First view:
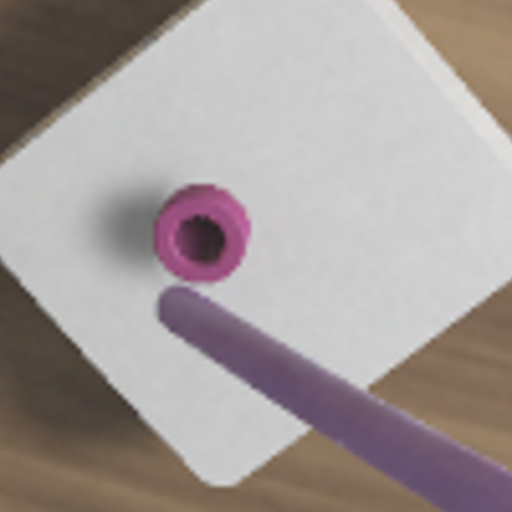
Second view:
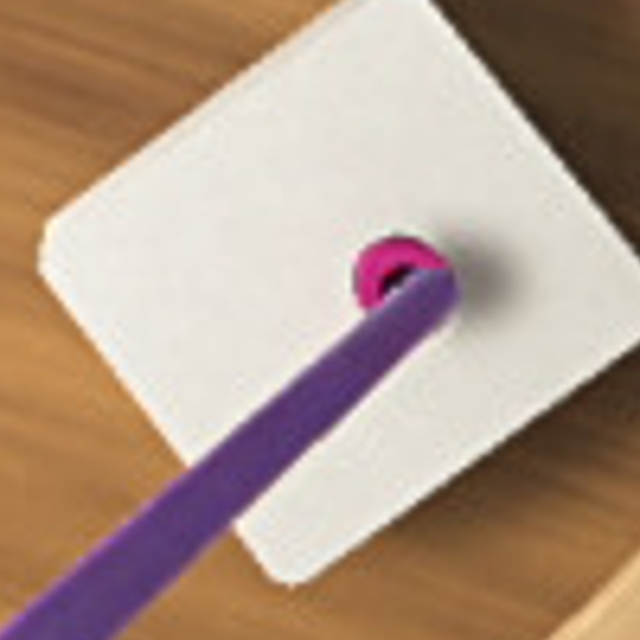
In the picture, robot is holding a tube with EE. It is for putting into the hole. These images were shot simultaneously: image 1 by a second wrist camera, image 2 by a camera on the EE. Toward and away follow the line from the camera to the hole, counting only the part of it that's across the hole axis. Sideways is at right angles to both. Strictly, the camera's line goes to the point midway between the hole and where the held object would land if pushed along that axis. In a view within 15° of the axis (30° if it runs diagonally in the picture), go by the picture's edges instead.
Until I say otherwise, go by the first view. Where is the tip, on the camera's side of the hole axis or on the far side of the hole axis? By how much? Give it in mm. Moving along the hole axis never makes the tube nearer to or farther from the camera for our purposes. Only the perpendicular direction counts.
4 mm to the far side
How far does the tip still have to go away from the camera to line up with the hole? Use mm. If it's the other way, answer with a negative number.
-4
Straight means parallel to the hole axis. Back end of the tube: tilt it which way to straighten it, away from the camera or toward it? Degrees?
Away from the camera, 19°
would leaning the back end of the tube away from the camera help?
yes
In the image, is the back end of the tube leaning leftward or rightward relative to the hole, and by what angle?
Rightward, 23°
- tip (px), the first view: [178, 308]
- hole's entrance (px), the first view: [198, 241]
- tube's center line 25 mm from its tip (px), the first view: [242, 349]
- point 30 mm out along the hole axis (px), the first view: [169, 312]
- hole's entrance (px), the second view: [407, 293]
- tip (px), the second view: [433, 293]
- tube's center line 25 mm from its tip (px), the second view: [367, 353]
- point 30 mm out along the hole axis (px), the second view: [443, 348]
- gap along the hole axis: 18 mm
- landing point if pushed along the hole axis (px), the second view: [412, 264]
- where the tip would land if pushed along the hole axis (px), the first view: [194, 267]
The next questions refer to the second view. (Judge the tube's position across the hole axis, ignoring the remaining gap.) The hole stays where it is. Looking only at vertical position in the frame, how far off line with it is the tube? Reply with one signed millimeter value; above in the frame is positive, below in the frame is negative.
+4 mm
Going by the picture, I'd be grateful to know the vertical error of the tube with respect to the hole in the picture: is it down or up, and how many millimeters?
Up, 4 mm
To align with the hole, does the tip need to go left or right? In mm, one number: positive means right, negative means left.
-1
